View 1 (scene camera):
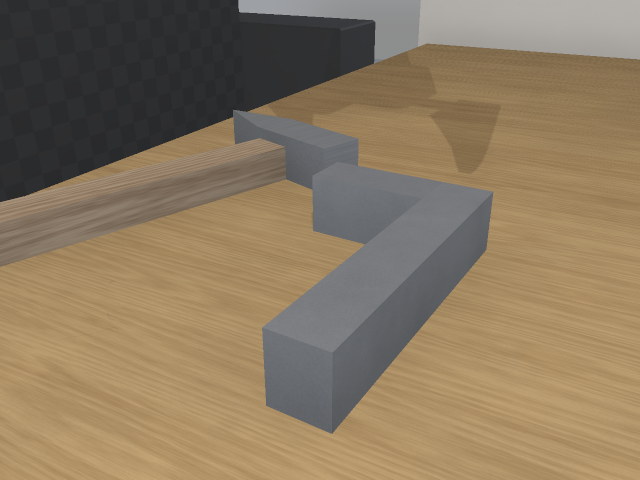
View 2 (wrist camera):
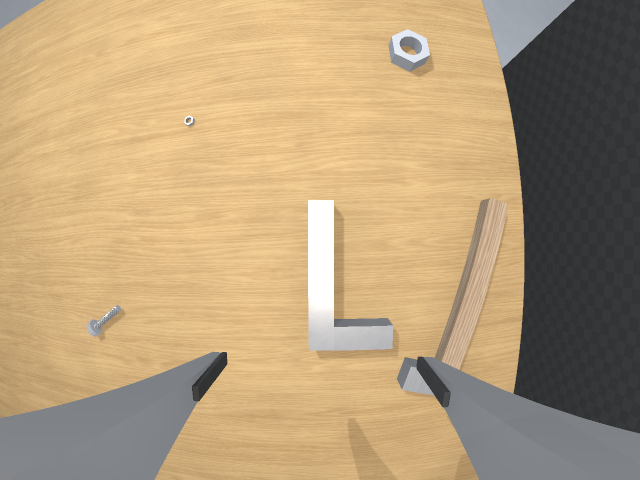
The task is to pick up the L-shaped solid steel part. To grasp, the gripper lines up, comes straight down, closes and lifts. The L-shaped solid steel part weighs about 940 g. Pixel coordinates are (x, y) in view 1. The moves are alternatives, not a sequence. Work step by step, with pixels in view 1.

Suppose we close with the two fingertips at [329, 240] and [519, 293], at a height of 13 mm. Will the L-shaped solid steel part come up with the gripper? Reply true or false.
Way in: clear.
The fingers overlap it by 15 mm from their tips.
Width at the pads: 22 mm
Once gripped, the pads press on it head-on.
Weight: about 940 g
Center of mass: [391, 255], 11 mm horizontally from the middle of where it's gripped
The pads can hold that.
Answer: true

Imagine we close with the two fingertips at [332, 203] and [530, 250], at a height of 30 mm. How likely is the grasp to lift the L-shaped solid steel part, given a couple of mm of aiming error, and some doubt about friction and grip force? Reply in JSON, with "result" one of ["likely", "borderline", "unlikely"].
Way in: clear.
Between the pads: nothing. They close 2 mm short of it.
Answer: {"result": "unlikely"}

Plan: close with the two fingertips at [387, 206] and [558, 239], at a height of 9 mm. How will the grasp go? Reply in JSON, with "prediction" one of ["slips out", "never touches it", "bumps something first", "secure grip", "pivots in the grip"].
Way in: a finger hits the L-shaped solid steel part at [374, 169].
Answer: {"prediction": "bumps something first"}

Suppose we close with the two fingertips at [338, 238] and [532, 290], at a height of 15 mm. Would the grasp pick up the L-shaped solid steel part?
Way in: clear.
The fingers overlap it by 13 mm from their tips.
Width at the pads: 22 mm
Once gripped, the pads press on it head-on.
Weight: about 940 g
Center of mass: [391, 255], 12 mm horizontally from the middle of where it's gripped
The pads can hold that.
Answer: Yes.

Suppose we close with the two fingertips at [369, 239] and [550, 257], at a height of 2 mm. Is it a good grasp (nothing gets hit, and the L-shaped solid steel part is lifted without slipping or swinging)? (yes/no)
Way in: a finger hits the L-shaped solid steel part at [366, 188].
Answer: no

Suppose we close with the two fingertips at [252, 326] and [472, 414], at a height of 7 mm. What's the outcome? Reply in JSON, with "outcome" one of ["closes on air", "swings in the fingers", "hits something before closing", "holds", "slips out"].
Way in: clear.
The fingers overlap it by 21 mm from their tips.
Width at the pads: 23 mm
Once gripped, the pads press on it about 5° from head-on.
Weight: about 940 g
Center of mass: [391, 255], 62 mm horizontally from the middle of where it's gripped
That's more twist than the pads can resist.
Answer: {"outcome": "swings in the fingers"}
